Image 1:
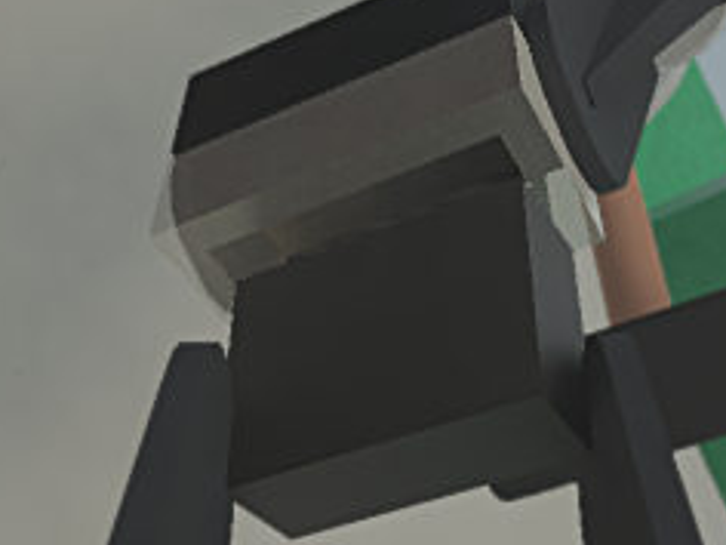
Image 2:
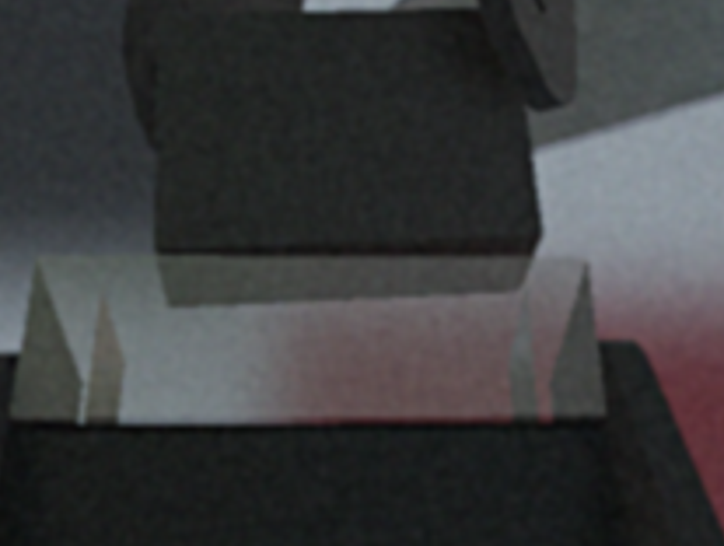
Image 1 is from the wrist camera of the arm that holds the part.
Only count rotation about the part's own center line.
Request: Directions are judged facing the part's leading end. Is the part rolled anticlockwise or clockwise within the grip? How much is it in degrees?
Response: 29° clockwise

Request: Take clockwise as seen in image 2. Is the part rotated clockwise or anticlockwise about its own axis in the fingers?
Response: clockwise
